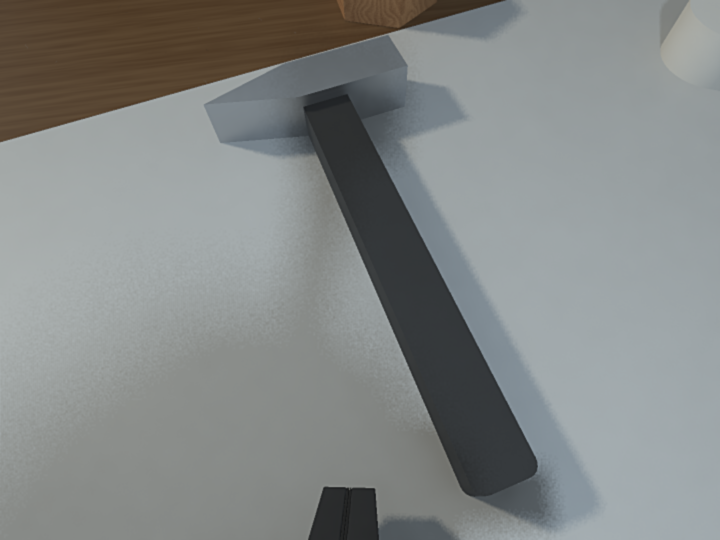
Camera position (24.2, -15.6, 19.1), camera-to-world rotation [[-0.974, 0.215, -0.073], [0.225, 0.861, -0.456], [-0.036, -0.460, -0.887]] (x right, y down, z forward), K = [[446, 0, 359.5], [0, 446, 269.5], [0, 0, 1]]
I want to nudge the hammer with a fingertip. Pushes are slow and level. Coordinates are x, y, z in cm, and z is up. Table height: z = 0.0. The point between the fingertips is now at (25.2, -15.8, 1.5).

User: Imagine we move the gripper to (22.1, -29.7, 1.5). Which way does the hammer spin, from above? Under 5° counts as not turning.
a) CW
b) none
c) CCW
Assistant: c

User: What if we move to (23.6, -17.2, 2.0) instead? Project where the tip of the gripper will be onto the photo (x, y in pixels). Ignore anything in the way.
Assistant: (382, 448)

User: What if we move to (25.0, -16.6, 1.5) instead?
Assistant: (347, 475)
